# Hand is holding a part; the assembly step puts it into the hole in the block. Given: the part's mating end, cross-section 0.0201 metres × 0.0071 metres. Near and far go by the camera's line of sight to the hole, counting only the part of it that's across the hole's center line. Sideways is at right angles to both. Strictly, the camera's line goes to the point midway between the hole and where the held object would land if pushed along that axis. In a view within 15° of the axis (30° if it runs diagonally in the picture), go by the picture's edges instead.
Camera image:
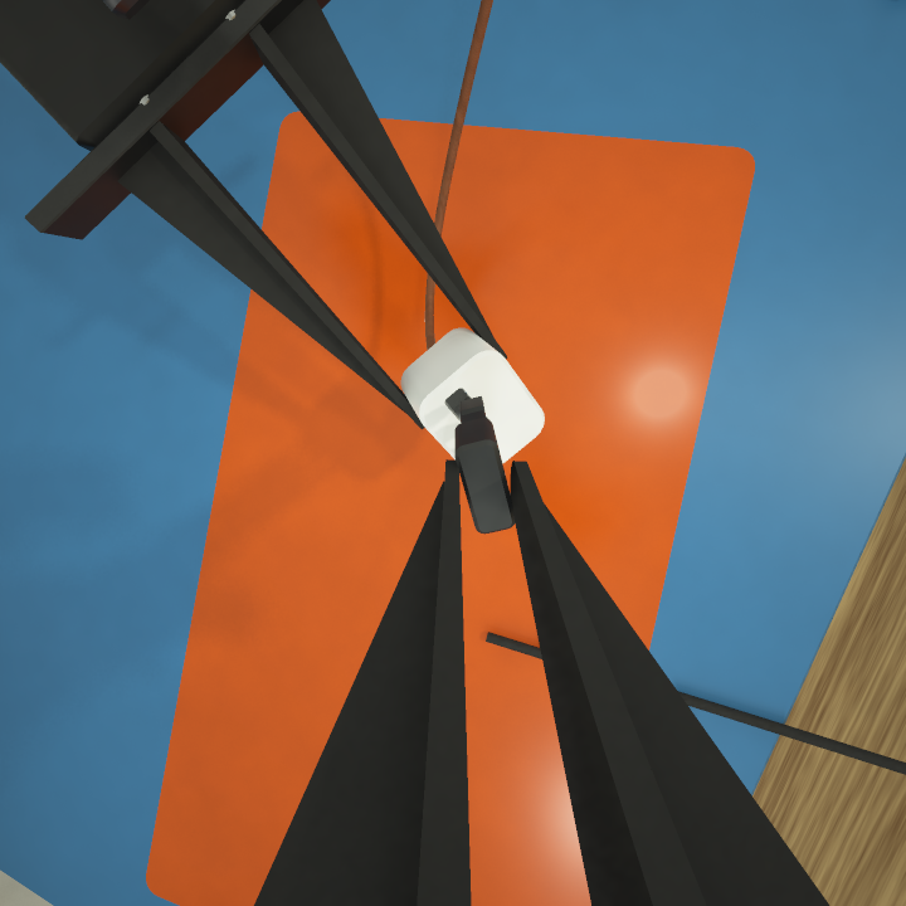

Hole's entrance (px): (469, 414)
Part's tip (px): (477, 424)
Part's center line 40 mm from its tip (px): (484, 476)
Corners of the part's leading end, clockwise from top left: (459, 401), (481, 395), (495, 447), (473, 452)
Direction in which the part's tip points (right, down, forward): [0.01, -0.38, 0.93]
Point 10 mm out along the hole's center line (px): (479, 426)
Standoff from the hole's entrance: 12.6 mm
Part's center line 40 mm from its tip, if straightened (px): (529, 489)
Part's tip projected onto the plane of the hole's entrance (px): (465, 409)

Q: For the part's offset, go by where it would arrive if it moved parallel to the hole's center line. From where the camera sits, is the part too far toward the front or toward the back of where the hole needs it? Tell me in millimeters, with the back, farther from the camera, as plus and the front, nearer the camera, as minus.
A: -2.6 mm

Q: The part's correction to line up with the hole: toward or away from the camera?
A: Away

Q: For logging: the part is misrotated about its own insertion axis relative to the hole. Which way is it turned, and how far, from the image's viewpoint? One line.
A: clockwise 22.8 degrees

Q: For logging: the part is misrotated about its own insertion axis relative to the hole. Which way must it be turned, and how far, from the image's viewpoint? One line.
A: counterclockwise 22.8 degrees

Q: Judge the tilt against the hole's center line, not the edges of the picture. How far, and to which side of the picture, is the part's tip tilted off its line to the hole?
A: 9.8° to the right

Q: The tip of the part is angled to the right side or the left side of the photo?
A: It is angled to the right side.

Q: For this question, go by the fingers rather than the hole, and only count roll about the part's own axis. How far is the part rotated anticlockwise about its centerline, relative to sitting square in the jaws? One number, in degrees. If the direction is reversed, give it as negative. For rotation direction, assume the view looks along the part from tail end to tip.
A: 16.0

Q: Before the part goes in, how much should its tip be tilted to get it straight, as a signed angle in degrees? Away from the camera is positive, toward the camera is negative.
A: -15.6°

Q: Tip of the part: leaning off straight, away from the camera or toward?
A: Away
